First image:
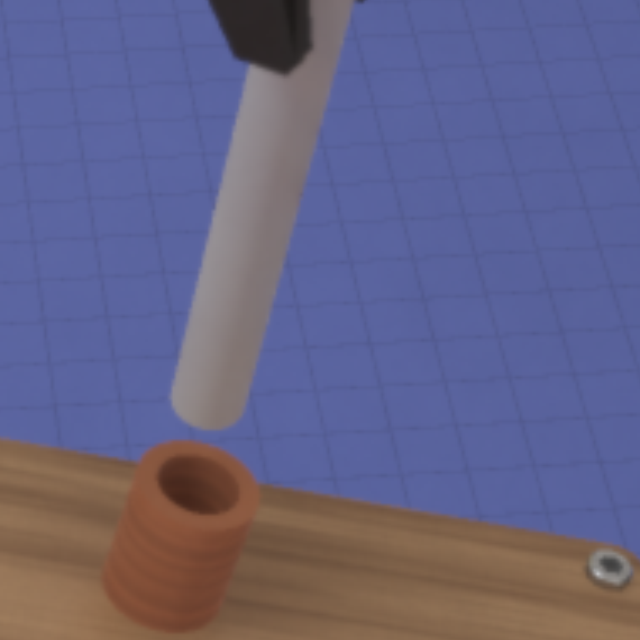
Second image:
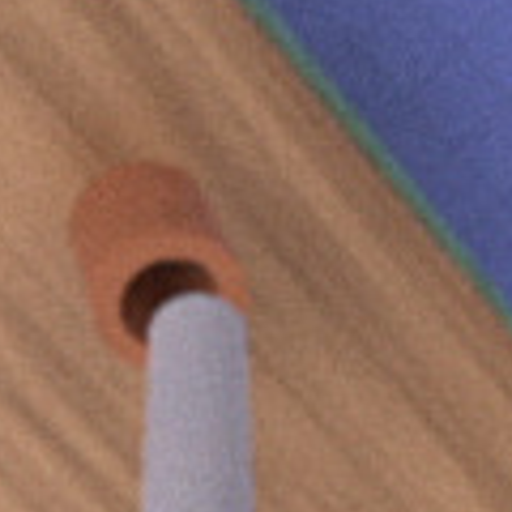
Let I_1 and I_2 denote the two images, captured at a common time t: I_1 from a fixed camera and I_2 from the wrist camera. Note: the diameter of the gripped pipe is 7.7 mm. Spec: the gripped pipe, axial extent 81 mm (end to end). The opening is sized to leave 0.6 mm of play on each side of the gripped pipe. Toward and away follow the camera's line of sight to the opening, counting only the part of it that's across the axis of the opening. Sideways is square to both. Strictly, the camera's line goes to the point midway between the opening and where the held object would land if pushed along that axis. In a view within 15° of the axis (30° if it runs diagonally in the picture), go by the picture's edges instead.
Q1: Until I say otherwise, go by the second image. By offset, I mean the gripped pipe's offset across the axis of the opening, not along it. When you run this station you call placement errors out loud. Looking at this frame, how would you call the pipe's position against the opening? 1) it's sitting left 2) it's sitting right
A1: 2
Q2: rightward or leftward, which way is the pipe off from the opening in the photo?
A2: rightward
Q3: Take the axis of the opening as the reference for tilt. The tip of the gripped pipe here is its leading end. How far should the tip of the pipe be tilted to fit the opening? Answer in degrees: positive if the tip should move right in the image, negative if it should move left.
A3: -11.1°
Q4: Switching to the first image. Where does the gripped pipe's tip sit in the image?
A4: (207, 400)
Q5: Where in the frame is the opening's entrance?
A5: (198, 484)
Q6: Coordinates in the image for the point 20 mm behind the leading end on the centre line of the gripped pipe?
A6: (240, 272)
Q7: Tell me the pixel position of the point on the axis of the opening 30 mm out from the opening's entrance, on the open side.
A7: (276, 265)
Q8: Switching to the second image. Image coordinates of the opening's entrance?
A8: (170, 304)
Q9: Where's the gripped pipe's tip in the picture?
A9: (197, 336)
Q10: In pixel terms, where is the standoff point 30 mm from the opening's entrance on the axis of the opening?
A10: (245, 497)
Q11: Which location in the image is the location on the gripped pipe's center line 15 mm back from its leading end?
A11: (196, 439)
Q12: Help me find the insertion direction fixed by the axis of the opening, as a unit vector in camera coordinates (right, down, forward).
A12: [-0.12, -0.30, 0.95]
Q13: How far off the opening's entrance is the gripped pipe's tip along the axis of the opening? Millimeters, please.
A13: 10.0 mm
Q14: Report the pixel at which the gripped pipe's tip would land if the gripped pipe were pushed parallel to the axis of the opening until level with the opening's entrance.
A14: (174, 279)
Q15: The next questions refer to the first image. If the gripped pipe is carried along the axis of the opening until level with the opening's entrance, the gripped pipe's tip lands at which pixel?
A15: (183, 470)
